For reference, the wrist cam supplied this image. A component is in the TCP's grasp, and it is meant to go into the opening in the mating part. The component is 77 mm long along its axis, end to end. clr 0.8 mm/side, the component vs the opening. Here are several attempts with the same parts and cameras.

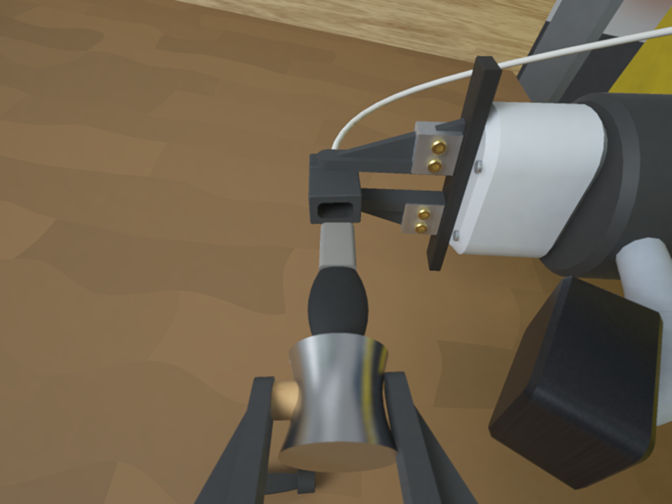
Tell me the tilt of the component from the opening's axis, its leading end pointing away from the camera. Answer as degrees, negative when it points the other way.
0
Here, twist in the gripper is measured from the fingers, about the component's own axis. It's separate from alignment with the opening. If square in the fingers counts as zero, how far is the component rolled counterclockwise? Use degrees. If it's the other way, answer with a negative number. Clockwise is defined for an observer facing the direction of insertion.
0
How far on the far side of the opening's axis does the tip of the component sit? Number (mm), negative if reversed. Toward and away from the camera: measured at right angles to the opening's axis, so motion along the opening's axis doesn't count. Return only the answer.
1.5
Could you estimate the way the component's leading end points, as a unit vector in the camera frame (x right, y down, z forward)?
[0.00, -0.71, 0.70]
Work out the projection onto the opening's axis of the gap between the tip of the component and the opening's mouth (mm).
9.1

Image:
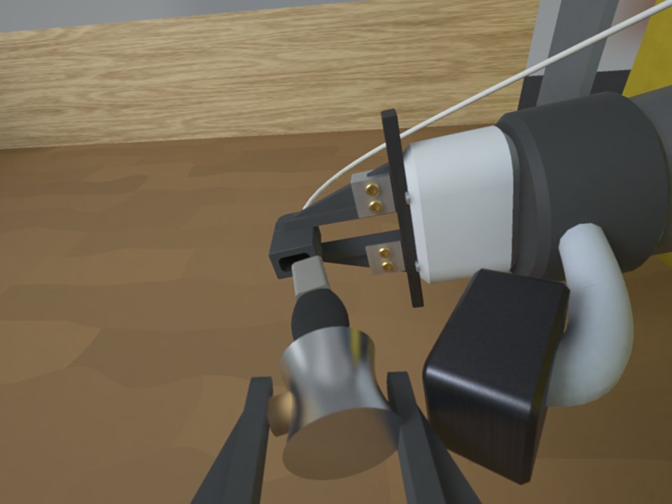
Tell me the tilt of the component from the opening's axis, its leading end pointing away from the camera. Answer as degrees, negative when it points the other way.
4
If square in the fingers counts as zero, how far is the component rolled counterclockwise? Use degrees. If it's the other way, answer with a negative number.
14
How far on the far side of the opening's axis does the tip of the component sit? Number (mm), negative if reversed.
-6.3
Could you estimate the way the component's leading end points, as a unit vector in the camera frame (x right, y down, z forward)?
[-0.17, -0.47, 0.87]
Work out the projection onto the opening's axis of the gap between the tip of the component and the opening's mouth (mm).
10.9

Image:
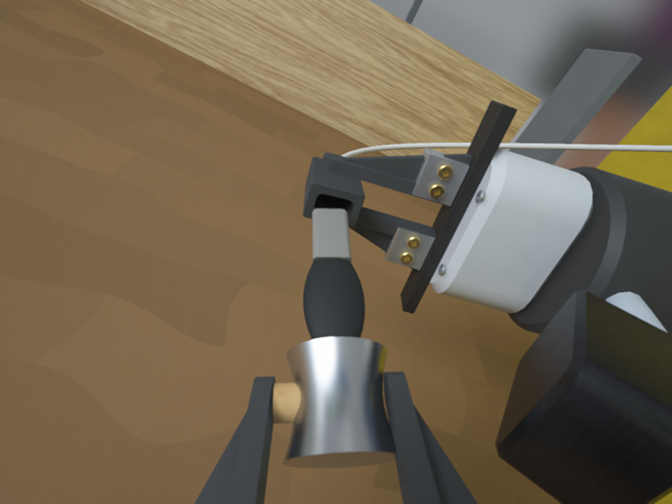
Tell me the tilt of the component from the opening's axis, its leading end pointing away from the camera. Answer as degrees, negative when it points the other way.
-21
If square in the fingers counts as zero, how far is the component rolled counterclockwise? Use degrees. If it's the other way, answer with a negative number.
-5
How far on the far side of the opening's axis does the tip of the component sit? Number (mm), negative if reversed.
1.4
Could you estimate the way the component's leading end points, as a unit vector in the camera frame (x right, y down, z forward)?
[-0.05, -0.79, 0.61]
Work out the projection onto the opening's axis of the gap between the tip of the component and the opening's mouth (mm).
3.7

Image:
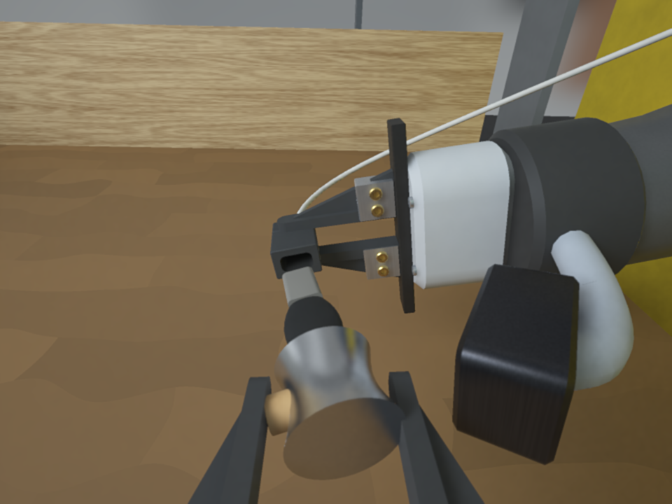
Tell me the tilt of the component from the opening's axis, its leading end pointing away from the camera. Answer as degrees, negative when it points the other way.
4
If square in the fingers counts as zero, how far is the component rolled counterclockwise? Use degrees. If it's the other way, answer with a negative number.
10
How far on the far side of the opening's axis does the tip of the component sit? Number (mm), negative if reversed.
-0.1
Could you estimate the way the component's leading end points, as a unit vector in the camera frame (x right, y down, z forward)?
[-0.23, -0.39, 0.89]
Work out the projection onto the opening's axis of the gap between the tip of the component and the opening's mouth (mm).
11.4

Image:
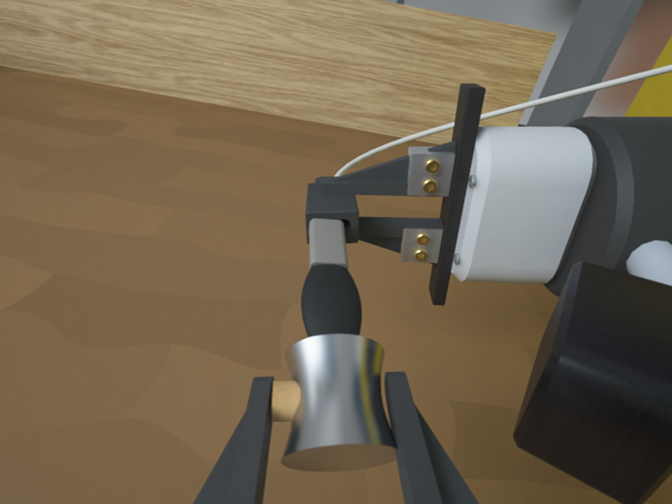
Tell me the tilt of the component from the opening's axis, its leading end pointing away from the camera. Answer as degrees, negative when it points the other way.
-16
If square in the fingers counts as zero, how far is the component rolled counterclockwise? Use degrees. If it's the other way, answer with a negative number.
-9
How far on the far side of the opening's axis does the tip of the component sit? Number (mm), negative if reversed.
-3.6
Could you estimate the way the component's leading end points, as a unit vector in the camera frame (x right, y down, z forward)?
[-0.06, -0.73, 0.68]
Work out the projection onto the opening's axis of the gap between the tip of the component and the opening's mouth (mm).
4.0

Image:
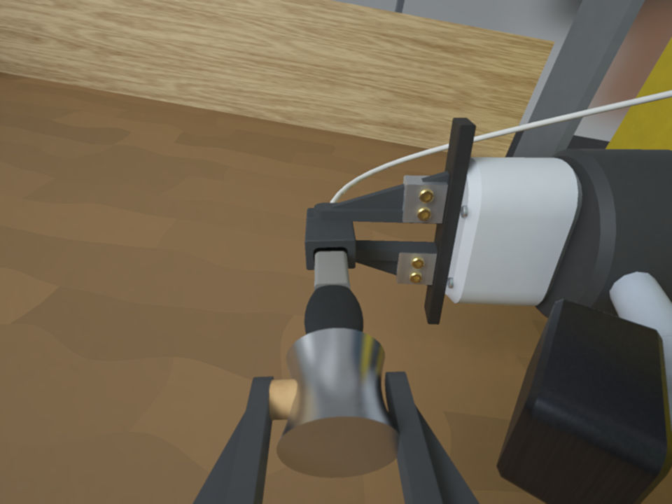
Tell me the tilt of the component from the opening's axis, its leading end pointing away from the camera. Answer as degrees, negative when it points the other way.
0
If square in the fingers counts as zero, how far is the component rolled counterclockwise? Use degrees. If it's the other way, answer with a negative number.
0
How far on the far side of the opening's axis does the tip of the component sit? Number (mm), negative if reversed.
0.0
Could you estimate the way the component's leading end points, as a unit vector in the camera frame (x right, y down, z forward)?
[-0.04, -0.52, 0.85]
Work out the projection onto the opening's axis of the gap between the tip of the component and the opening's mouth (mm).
1.8

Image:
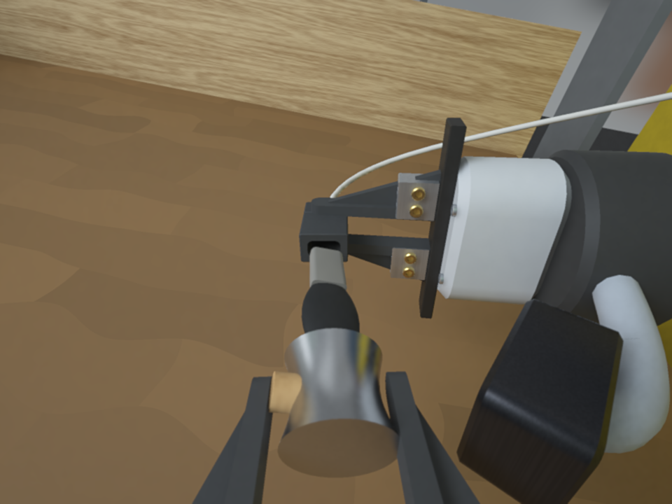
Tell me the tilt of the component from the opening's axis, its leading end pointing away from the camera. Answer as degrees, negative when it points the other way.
1
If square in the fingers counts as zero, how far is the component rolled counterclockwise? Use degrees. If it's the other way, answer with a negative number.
-14
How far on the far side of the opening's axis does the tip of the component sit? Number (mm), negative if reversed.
-2.7
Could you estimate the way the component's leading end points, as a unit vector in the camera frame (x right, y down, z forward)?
[-0.07, -0.54, 0.84]
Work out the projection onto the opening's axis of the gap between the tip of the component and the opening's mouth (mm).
8.9

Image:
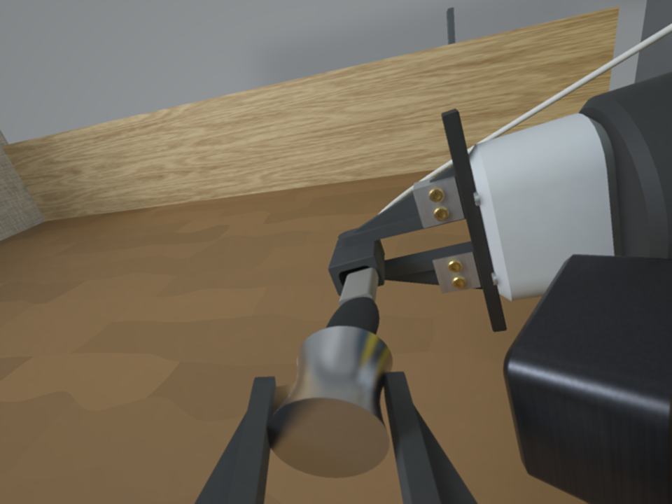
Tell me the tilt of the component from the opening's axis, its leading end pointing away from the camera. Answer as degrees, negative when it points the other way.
0
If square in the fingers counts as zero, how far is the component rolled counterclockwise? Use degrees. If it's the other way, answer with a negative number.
21
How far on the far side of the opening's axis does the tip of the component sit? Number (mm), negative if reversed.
-0.5
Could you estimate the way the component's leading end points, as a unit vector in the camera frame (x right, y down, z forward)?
[0.17, -0.38, 0.91]
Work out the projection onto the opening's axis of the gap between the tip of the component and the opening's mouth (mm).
0.4
